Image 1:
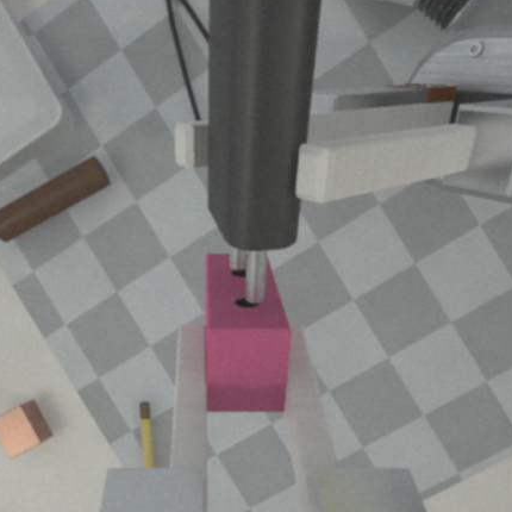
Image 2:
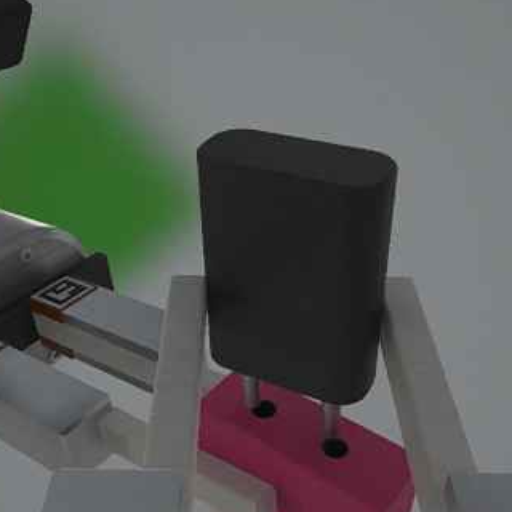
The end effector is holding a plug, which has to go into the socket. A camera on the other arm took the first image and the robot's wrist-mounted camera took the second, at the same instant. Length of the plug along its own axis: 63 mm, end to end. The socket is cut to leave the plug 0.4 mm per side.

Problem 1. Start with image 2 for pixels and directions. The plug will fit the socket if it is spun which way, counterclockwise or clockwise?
clockwise
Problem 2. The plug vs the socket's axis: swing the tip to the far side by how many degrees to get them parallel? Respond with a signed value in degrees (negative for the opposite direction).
1.2
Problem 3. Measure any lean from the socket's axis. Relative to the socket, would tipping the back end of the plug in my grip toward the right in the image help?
Yes
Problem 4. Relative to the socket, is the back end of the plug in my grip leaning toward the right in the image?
No
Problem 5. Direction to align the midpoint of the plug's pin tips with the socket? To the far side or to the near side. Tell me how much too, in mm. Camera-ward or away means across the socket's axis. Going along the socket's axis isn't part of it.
near side, 1.2 mm
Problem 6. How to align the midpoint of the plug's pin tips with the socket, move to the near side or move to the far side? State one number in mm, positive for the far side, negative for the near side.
-1.2
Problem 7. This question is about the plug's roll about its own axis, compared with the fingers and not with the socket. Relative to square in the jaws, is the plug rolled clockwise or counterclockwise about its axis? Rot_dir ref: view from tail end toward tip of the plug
clockwise
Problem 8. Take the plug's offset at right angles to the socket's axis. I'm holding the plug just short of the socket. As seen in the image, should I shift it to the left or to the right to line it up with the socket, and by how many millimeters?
To the right, 2.1 mm
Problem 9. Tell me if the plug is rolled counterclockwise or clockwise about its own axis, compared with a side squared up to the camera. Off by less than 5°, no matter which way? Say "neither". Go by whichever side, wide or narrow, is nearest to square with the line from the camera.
clockwise
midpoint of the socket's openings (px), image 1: x=244, y=286
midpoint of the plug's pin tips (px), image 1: x=245, y=283
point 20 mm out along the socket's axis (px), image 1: x=247, y=209
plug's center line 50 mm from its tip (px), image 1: x=256, y=54
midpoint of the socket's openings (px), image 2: x=298, y=427
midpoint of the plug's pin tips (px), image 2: x=289, y=416
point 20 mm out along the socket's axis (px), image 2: x=304, y=361
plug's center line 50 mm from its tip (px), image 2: x=292, y=219
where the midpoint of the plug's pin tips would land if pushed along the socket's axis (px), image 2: x=289, y=423
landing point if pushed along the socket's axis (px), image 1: x=245, y=290
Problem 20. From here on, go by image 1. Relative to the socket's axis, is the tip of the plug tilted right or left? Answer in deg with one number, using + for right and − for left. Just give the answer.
-0.3
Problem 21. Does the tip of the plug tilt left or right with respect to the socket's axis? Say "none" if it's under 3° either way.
none
